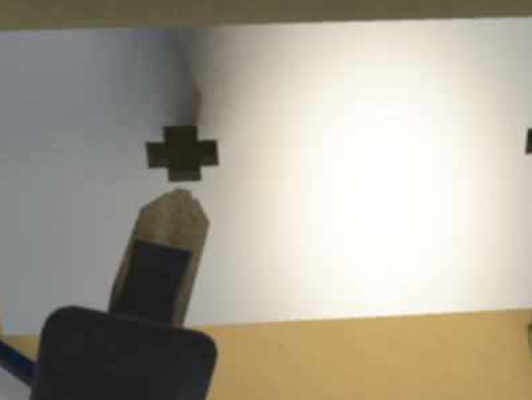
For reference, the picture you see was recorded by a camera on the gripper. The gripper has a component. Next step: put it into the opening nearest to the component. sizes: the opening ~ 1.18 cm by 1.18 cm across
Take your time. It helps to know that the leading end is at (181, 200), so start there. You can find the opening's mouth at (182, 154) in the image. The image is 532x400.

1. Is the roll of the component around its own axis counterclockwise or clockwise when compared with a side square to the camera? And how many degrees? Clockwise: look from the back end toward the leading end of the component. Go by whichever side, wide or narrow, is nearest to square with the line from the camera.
3 degrees counterclockwise

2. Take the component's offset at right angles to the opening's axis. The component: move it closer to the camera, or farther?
Closer

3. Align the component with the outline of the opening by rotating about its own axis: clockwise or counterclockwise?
Counterclockwise

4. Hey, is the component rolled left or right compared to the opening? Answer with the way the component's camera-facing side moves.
Right

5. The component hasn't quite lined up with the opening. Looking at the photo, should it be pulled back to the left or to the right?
It should be pulled back to the left.

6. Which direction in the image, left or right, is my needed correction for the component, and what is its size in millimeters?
Left, 1 mm

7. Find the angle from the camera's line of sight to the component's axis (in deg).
43

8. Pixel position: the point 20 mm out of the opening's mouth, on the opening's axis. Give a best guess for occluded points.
(165, 243)

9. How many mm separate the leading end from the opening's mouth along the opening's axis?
8 mm

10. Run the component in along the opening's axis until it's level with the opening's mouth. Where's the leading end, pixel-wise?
(186, 167)

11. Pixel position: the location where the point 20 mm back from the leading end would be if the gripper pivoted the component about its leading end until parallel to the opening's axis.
(163, 299)

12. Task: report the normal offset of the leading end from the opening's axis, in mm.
3
